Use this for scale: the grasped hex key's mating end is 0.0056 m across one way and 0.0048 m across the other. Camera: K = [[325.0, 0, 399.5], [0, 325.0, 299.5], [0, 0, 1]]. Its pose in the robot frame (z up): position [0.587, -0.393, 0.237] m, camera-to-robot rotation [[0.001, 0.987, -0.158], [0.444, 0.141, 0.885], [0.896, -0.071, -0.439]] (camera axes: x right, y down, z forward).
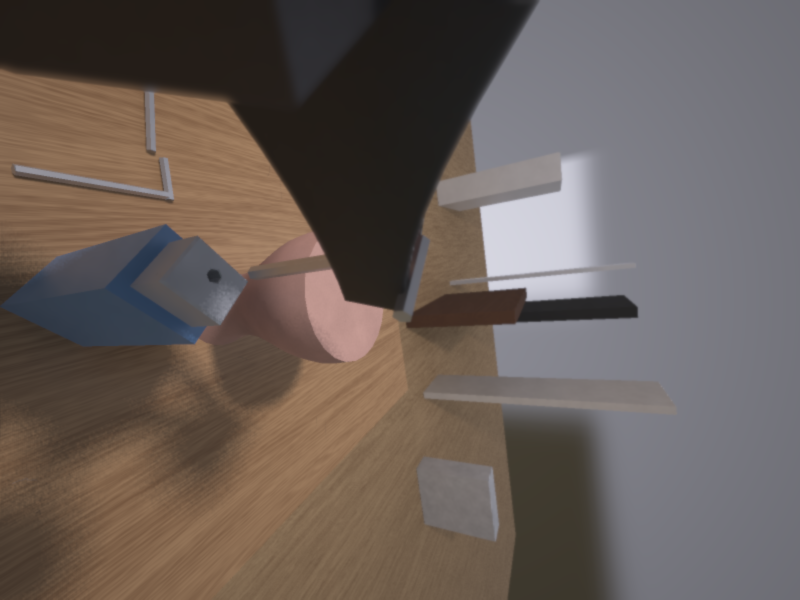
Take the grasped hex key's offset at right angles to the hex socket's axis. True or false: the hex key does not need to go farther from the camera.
True

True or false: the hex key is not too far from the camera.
False

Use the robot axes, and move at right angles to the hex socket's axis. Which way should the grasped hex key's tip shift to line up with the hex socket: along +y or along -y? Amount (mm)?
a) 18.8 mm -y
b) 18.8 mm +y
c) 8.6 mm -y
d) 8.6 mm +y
c

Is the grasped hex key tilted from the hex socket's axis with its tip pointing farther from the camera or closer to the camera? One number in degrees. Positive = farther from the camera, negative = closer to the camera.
0

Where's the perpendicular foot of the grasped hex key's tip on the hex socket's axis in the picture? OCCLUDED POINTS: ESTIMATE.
(232, 272)

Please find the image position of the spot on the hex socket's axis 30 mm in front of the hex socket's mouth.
(270, 266)

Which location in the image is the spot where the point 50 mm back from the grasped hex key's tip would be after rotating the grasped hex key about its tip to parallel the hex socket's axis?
(359, 257)

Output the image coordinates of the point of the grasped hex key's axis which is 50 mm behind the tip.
(359, 257)

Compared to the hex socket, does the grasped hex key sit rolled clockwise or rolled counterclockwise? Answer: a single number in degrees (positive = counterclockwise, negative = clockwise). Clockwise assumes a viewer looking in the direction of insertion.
0

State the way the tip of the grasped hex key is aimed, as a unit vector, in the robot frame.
[0.00, 0.00, -1.00]

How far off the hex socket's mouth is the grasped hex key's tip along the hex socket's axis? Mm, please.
10.6 mm

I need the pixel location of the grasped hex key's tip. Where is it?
(252, 273)

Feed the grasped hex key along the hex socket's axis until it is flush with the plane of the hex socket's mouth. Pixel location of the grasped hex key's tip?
(234, 276)

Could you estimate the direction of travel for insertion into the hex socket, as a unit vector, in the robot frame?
[0.00, 0.00, -1.00]

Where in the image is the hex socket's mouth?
(214, 275)

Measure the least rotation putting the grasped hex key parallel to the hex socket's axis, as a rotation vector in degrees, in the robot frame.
[0, 0, 0]
